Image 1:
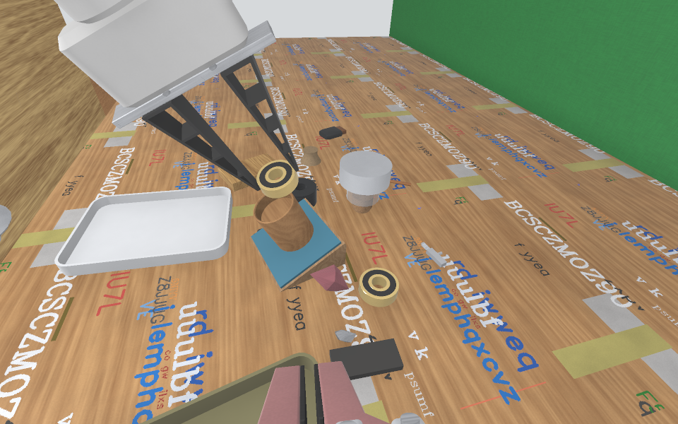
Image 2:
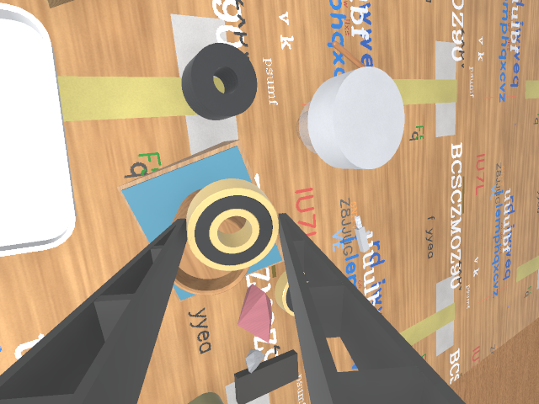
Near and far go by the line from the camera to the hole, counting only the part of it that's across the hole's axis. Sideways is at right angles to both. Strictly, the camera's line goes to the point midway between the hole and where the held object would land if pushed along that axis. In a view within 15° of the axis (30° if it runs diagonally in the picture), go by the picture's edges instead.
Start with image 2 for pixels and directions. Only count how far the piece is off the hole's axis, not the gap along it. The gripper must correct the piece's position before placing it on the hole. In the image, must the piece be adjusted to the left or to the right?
To the left
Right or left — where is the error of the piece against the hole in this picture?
Right
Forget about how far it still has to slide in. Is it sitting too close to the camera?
Yes
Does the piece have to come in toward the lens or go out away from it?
out
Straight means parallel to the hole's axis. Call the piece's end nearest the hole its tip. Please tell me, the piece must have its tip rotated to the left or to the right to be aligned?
To the right.
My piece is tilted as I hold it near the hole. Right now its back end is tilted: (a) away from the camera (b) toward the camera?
a
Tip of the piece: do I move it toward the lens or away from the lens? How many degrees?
Away from the lens, 5.7°
